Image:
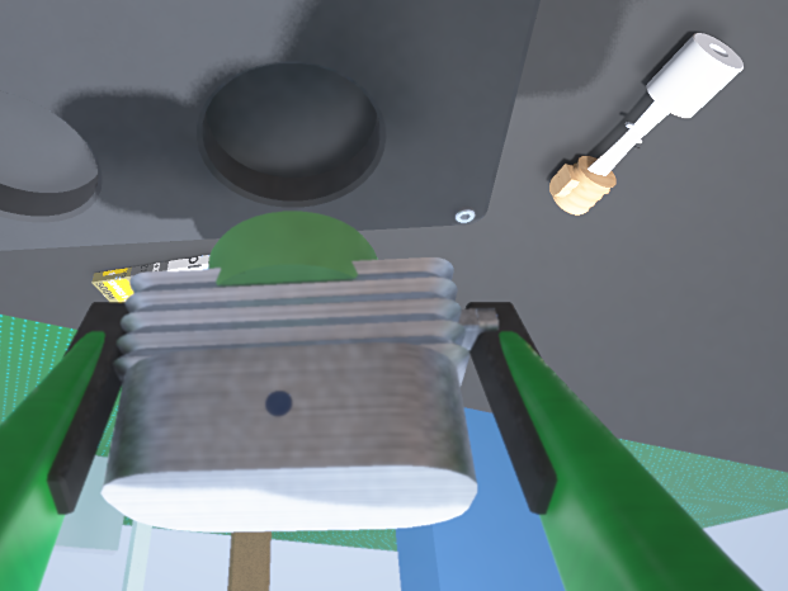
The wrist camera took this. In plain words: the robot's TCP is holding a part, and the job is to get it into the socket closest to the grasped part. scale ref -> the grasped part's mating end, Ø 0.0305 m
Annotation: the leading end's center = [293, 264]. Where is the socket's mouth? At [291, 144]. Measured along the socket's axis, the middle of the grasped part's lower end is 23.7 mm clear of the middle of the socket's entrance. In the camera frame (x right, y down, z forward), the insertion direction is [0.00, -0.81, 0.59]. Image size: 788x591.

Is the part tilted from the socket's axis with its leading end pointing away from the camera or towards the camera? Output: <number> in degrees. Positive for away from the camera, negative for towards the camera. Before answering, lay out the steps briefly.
If it were straight, the part would be seen about 53° from end-on
It's seen about 53° from end-on
Its tail end leans 53 - 53 = 0°
So: 0

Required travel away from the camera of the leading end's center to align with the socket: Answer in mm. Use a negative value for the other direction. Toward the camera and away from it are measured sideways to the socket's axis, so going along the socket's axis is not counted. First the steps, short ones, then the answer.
Leading end at [293, 264], socket at [291, 144]
Gap along the axis ≈ 23.7 mm
Pushed straight in, it lands at [294, 172]
Its miss has a component of 28.3 px away from the camera
Scale that way ≈ 3.72 px/mm
Offset = 28.3 / 3.72 = 7.6 mm
So: -7.6

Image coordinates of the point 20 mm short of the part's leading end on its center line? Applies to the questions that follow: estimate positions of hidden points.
[292, 364]

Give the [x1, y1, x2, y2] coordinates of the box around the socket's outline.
[202, 66, 380, 204]

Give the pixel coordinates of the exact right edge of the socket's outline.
[380, 145]

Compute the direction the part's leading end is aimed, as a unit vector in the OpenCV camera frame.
[0.00, -0.81, 0.59]

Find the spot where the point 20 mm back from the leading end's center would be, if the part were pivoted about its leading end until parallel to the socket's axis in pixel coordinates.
[292, 364]
